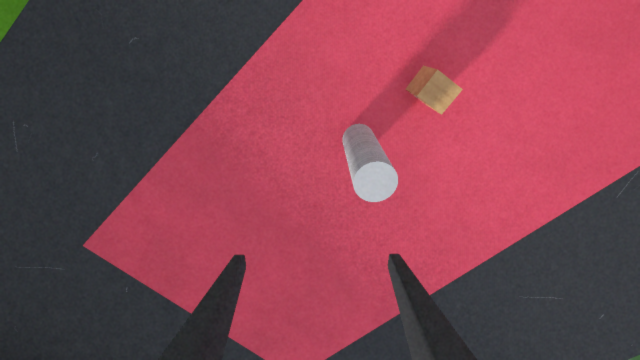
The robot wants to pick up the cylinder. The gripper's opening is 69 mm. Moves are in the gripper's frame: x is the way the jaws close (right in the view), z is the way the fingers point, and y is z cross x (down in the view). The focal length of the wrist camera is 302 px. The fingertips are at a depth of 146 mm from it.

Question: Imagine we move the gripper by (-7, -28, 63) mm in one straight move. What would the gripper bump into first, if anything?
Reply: The cylinder

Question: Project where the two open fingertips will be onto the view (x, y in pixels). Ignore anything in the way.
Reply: (250, 158) and (360, 158)
